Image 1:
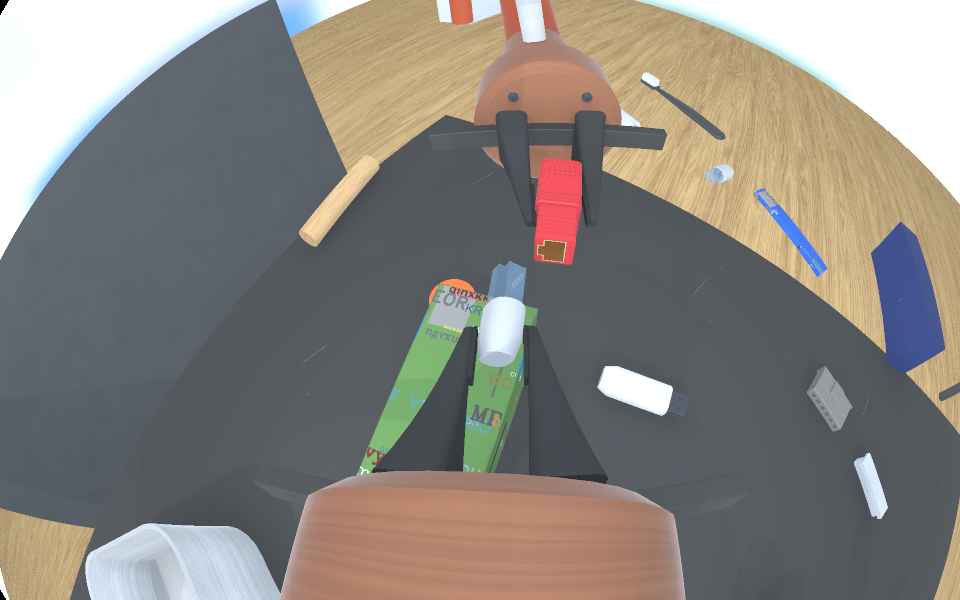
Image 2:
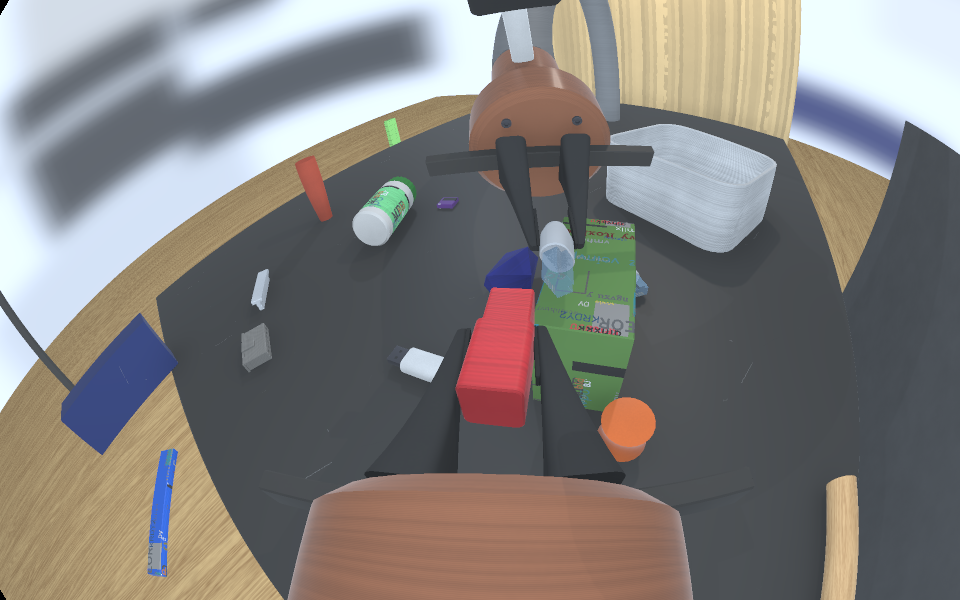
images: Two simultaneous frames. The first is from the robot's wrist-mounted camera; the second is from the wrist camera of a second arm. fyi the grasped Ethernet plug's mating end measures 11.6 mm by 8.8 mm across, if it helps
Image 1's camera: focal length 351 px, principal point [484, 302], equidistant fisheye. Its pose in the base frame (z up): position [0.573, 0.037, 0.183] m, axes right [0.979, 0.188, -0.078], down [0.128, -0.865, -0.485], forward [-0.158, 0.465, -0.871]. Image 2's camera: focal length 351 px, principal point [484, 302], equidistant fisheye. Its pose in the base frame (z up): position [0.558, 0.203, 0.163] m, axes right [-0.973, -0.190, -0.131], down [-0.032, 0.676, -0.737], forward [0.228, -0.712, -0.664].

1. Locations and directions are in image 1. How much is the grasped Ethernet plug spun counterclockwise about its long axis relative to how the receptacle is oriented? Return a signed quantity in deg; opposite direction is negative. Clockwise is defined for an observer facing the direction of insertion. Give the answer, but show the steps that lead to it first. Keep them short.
Across its tip, its midline runs from [498, 267] to [520, 277]
Matched to the receptacle, that would run from [497, 271] to [522, 273]
So it's rolled about 31° clockwise
=> -31
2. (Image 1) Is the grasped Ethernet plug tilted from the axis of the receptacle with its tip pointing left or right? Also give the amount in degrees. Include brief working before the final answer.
Tip at [509, 272]
30 mm back along its center line: [497, 349]
If it were straight, that would be at [495, 353]
The difference has a component of 2.7 px right
At about 3.21 px/mm, that's 2.7 / 3.21 = 0.8 mm
Its tail end leans asin(0.8 / 30) = 2° that way, so its tip points left
=> left, 2 degrees
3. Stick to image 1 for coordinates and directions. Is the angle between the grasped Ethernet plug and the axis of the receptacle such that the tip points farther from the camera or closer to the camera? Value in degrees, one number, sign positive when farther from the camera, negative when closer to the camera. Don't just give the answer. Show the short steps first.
Tip at [509, 272]
30 mm back along its center line: [497, 349]
If it were straight, that would be at [495, 353]
The difference has a component of 3.6 px closer to the camera
At about 0.99 px/mm, that's 3.6 / 0.99 = 3.6 mm
Its tail end leans asin(3.6 / 30) = 7° that way, so its tip points farther from the camera
=> 7
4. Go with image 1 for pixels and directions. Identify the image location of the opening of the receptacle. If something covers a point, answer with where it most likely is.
[554, 251]
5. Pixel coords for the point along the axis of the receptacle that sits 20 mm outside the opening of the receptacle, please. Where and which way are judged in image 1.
[548, 299]
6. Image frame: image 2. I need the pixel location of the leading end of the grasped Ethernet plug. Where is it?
[557, 285]
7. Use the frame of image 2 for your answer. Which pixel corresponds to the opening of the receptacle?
[513, 305]
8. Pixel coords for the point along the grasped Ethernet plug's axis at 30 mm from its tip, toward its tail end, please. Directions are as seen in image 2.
[557, 236]
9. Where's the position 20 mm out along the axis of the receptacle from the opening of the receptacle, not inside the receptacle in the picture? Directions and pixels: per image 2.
[520, 272]
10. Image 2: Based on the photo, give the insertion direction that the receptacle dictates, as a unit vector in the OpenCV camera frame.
[-0.20, 0.64, -0.74]
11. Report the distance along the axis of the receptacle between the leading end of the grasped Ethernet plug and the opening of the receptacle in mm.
11.5 mm
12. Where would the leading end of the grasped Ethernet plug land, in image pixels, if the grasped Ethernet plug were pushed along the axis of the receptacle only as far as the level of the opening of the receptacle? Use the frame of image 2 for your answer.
[556, 306]
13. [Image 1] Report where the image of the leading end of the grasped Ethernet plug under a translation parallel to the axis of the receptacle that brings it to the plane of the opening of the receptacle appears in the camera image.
[514, 246]
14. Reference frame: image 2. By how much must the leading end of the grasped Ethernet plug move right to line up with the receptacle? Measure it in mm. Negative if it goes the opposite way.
-14.5
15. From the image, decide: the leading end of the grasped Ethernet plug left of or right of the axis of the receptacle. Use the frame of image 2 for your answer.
right
